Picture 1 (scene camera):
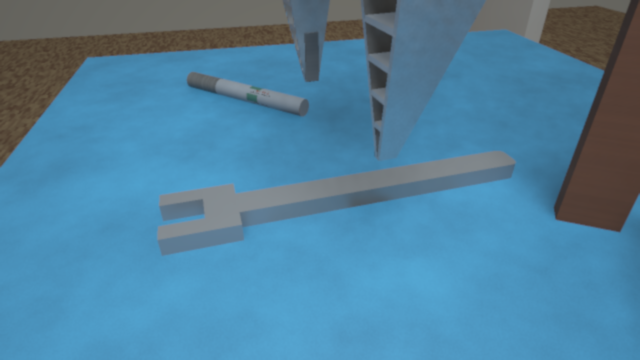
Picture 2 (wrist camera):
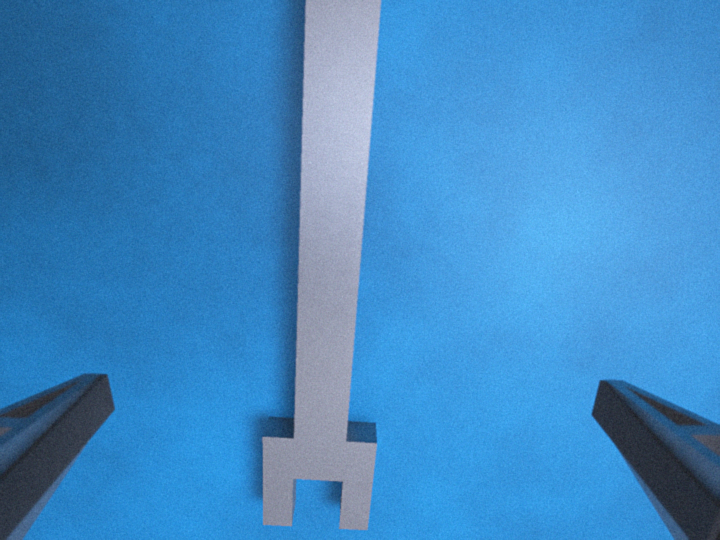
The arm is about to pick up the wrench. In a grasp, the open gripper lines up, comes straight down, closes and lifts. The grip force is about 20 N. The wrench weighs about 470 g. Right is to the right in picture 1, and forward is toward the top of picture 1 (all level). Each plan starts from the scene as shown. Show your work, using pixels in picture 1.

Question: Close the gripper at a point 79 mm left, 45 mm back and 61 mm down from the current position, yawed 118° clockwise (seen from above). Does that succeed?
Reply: Open fingertips: (108, 244) and (285, 261)
Their height above the table: 5 mm
Way in: clear.
The fingers overlap it by 6 mm from their tips.
They meet a corner or a slope.
That's too steep for friction to hold.
Answer: No.

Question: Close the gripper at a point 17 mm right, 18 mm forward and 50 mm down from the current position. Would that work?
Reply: Open fingertips: (337, 138) and (403, 216)
Their height above the table: 16 mm
Way in: clear.
Between the pads: nothing. They close 5 mm short of it.
Answer: No

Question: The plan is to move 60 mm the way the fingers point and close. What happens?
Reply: Open fingertips: (314, 162) and (374, 253)
Their height above the table: 6 mm
Way in: clear.
The fingers overlap it by 5 mm from their tips.
Width at the pads: 19 mm
Once gripped, the pads press on it head-on.
Weight: about 470 g
Center of mass: (335, 193), 1 mm horizontally from the middle of where it's gripped
The pads can hold that.
Answer: It's held firmly, and lifts cleanly.

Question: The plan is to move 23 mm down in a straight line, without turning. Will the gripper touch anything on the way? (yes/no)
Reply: Path of the gripper's tip: (341, 111) to (340, 148)
Height above the table: 66 mm to 43 mm
Nothing is in the way.
Answer: no

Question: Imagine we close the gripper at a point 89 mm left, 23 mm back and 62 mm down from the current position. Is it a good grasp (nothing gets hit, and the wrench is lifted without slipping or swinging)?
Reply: Open fingertips: (180, 183) and (195, 289)
Their height above the table: 4 mm
Way in: clear.
The fingers overlap it by 7 mm from their tips.
Width at the pads: 43 mm
Once gripped, the pads press on it head-on.
Weight: about 470 g
Center of mass: (335, 193), 92 mm horizontally from the middle of where it's gripped
That's more twist than the pads can resist.
Answer: No

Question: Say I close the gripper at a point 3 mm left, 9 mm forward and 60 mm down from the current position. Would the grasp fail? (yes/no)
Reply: Open fingertips: (310, 155) and (367, 241)
Their height above the table: 6 mm
Way in: clear.
The fingers overlap it by 5 mm from their tips.
Width at the pads: 19 mm
Once gripped, the pads press on it head-on.
Weight: about 470 g
Center of mass: (335, 193), 0 mm horizontally from the middle of where it's gripped
The pads can hold that.
Answer: no

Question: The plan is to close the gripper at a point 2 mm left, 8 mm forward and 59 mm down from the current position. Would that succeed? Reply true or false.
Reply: Open fingertips: (310, 155) and (368, 241)
Their height above the table: 7 mm
Way in: clear.
The fingers overlap it by 5 mm from their tips.
Width at the pads: 19 mm
Once gripped, the pads press on it head-on.
Weight: about 470 g
Center of mass: (335, 193), 0 mm horizontally from the middle of where it's gripped
The pads can hold that.
Answer: true

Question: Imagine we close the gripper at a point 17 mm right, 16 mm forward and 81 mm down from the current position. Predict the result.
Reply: Open fingertips: (336, 175) and (398, 260)
Their height above the table: -15 mm
Way in: a finger hits the table at (395, 244).
Answer: A finger hits the table on the way in.
